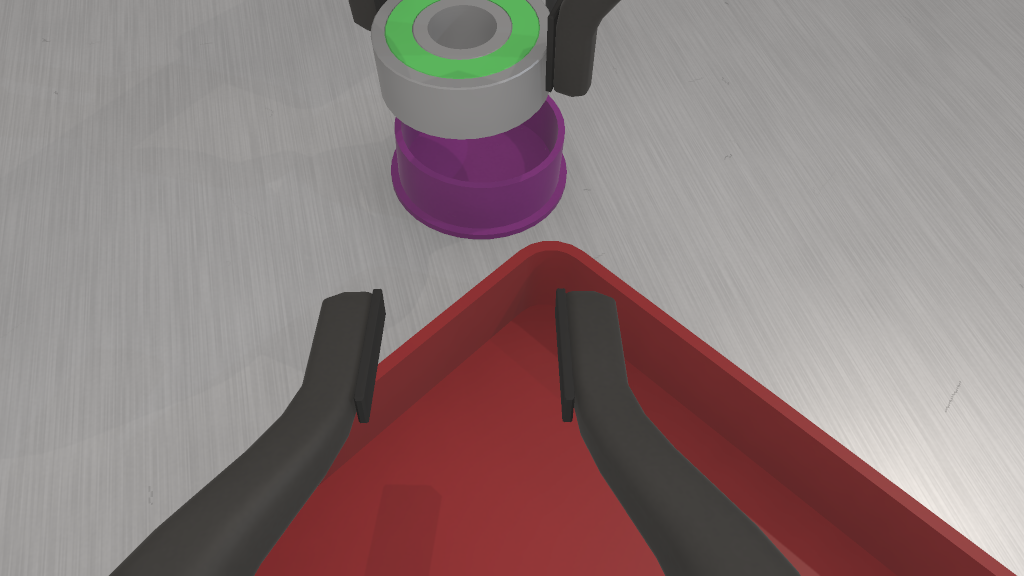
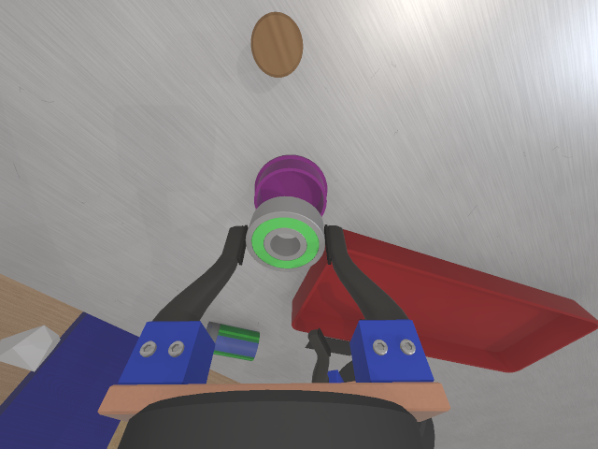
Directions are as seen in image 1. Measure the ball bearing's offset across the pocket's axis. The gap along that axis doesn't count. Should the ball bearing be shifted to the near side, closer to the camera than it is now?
No
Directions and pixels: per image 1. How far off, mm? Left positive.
3 mm
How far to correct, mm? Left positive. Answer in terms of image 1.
-3 mm
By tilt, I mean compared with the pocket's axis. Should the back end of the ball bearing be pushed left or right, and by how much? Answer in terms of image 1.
Right, 3°
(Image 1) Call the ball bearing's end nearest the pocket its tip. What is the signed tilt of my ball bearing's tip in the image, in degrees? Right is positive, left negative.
3°
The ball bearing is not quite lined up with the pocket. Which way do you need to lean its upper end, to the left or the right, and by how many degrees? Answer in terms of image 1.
To the right, 3°
